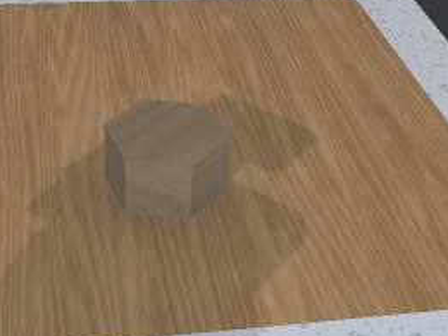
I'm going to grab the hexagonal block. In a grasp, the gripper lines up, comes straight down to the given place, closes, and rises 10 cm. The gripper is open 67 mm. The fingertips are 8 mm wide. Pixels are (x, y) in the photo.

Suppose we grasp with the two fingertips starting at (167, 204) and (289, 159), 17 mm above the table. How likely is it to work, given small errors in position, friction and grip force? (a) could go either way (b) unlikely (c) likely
b
